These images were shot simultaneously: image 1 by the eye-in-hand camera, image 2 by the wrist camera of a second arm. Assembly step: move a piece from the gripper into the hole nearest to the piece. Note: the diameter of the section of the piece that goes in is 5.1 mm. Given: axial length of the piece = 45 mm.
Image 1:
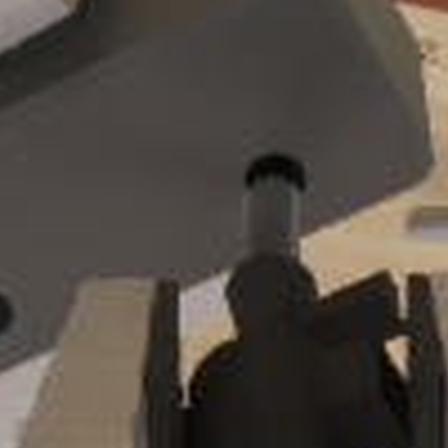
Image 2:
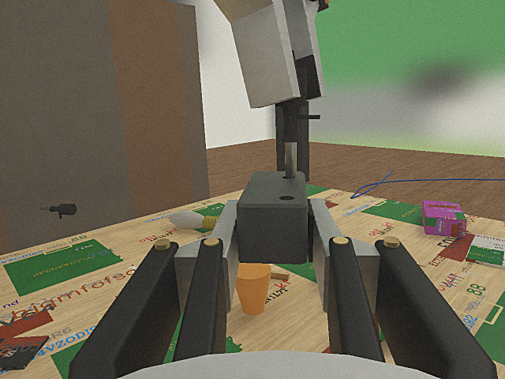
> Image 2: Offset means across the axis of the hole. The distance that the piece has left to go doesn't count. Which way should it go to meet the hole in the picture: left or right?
Left

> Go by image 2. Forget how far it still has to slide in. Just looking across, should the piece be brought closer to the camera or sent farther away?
farther away

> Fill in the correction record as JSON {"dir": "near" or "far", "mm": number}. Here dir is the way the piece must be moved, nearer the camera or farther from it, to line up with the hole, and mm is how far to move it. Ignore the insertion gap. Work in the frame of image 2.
{"dir": "far", "mm": 0.9}

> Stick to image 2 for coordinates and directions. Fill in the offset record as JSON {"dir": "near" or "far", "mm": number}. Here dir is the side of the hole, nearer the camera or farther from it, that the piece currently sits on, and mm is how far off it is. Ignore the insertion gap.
{"dir": "near", "mm": 0.9}
